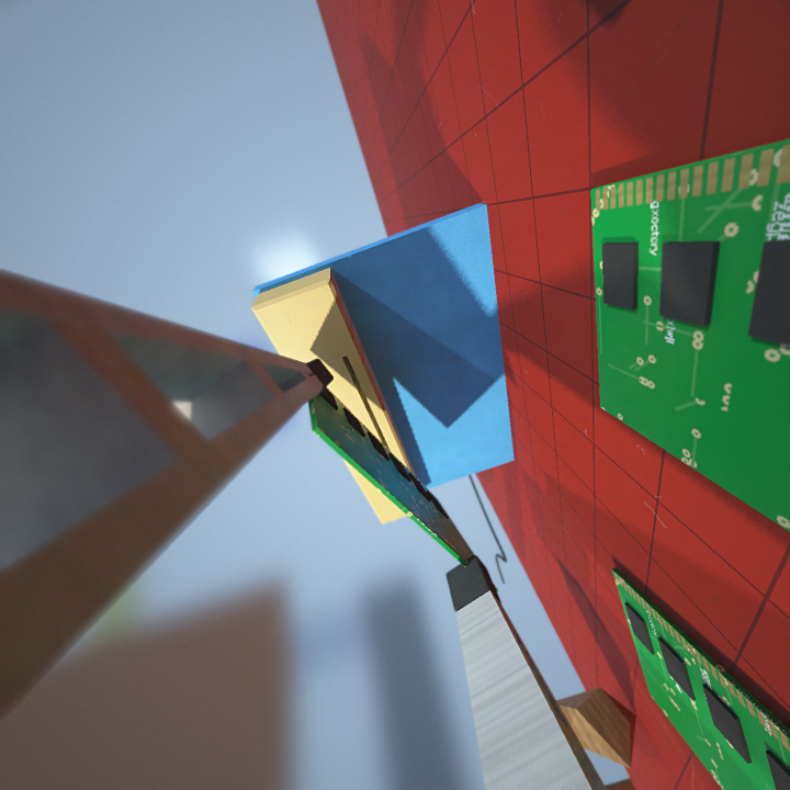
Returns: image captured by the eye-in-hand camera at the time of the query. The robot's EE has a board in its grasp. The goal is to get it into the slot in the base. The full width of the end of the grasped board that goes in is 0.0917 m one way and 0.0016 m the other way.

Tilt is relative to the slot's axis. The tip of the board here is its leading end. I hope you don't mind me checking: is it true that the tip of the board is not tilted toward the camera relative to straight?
Yes
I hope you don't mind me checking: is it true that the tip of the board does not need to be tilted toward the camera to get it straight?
No
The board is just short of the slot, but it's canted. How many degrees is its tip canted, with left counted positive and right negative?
+10°
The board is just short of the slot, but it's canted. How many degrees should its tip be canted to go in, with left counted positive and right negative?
-10°
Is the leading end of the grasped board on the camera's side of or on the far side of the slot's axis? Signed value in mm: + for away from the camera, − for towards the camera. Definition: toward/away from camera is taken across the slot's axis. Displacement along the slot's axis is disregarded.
-7
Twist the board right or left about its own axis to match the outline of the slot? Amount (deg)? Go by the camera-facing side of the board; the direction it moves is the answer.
17° right
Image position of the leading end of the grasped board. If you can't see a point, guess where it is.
[380, 443]
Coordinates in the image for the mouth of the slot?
[381, 436]
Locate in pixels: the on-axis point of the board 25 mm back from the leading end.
[398, 476]
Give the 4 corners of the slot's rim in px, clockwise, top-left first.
[343, 361], [348, 359], [408, 489], [404, 490]
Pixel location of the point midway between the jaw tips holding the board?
[393, 483]
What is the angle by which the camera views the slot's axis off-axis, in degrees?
43
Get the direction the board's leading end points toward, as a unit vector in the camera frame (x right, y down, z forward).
[-0.30, -0.34, 0.89]
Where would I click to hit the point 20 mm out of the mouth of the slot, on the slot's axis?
[387, 468]
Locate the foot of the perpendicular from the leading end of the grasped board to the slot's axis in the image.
[385, 454]
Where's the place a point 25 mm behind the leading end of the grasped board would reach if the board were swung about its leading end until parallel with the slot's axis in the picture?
[389, 490]
